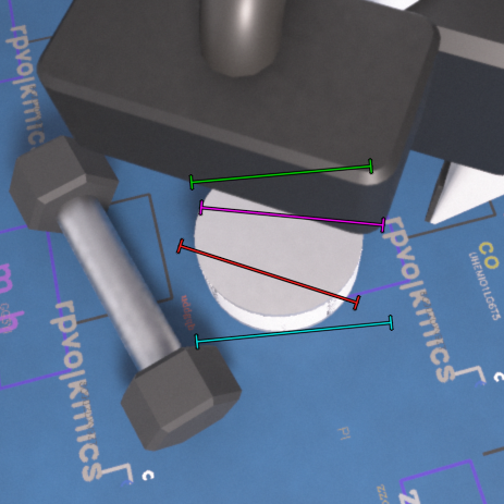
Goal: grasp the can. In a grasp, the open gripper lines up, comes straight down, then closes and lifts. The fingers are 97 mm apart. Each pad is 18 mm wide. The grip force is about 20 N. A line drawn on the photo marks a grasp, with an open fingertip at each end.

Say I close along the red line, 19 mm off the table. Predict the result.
It's held firmly, and lifts cleanly.
